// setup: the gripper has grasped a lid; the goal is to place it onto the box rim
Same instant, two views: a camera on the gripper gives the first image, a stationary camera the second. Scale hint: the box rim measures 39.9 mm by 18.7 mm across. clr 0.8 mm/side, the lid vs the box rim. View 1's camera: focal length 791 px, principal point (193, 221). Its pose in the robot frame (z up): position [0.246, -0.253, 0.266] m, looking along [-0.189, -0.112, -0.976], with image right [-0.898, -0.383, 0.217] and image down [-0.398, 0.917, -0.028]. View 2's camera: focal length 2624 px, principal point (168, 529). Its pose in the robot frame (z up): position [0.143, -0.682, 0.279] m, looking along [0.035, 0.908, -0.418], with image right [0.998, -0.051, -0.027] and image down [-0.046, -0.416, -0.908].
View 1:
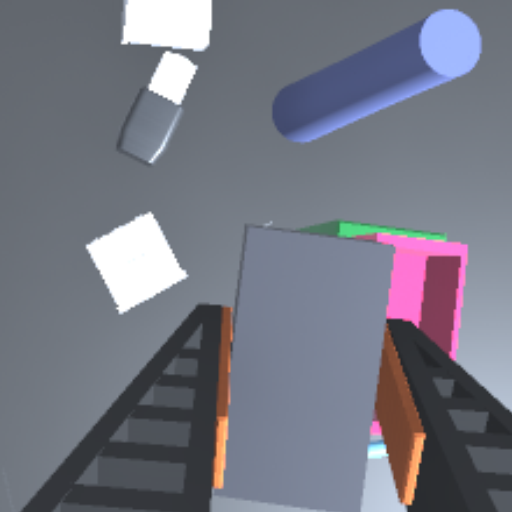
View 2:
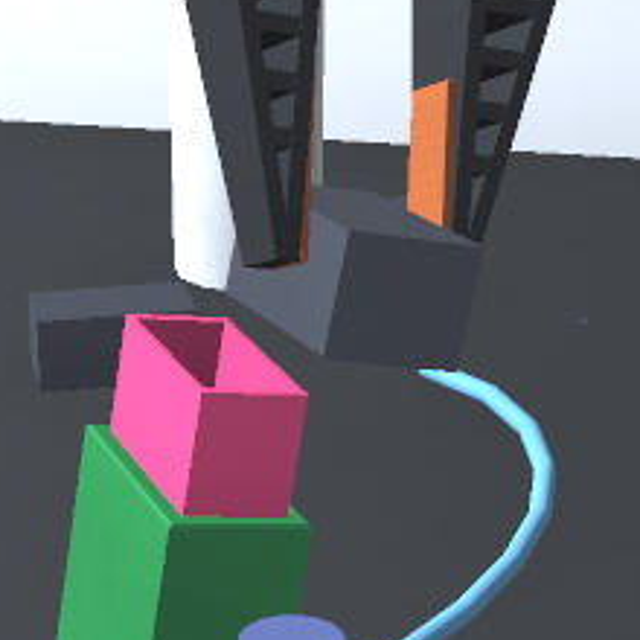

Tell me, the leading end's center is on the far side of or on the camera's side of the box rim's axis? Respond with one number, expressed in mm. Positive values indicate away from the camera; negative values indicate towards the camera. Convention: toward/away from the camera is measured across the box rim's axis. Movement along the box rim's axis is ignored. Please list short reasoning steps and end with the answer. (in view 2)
View 2: leading end at (336, 331), box rim at (214, 353)
View 1: leading end at (293, 348), box rim at (411, 337)
Let g be the gap along the axis, d the offset away from view 2's camera, and s the offset to the right in view 2
s ≈ 20.1 mm
In view 2 it looks 6.9 mm out along the axis: 0.95 g + 0.3 d - 0.01 s = 6.9
In view 1 it looks 8.6 mm across the axis (down is positive): 0.97 d - 0.25 s = 8.6
Solving: g = 3.0 mm, d = 14.0 mm
Final answer: +14.0
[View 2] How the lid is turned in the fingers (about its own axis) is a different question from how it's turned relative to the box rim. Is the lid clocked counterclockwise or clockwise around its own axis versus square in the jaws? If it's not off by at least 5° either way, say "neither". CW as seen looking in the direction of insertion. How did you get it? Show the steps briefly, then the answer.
Across its leading end, its midline runs from (271, 324) to (400, 339)
Square in the fingers, that would run from (272, 325) to (398, 338)
So it's rolled about 3° clockwise
Final answer: neither
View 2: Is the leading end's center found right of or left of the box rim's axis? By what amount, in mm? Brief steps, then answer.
Leading end at (336, 331), box rim at (214, 353)
Gap along the axis ≈ 2.9 mm
Pushed straight on, it lands at (333, 347)
Its miss has a component of 116.9 px right
Scale that way ≈ 5.83 px/mm
Offset = 116.9 / 5.83 = 20.1 mm
Final answer: Right, 20.1 mm
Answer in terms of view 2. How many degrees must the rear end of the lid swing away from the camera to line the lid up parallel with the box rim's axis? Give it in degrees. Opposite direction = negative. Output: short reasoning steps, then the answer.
If it were straight, the lid would be seen about 74° from end-on
It's seen about 80° from end-on
Its rear end leans 80 - 74 = 6° away from the camera, so its leading end points towards the camera
Final answer: -6
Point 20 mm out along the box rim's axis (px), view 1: (448, 347)
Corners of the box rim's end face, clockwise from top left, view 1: (377, 232), (468, 244), (446, 442), (354, 431)
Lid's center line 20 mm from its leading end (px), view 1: (303, 369)
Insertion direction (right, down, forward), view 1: [-0.05, 0.05, 1.00]
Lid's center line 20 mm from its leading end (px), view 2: (359, 219)
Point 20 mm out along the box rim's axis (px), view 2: (231, 239)
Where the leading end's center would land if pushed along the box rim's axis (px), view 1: (290, 346)
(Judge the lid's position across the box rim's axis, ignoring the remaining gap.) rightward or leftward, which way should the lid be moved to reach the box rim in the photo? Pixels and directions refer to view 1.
rightward
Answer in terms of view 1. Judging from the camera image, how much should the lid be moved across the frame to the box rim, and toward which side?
24.5 mm toward the right
